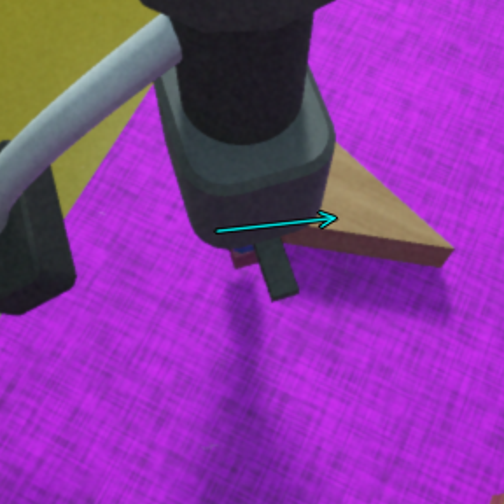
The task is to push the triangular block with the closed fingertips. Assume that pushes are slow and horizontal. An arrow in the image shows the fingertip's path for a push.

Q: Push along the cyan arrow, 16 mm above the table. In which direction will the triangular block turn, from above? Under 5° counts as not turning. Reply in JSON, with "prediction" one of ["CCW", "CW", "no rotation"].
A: {"prediction": "CCW"}
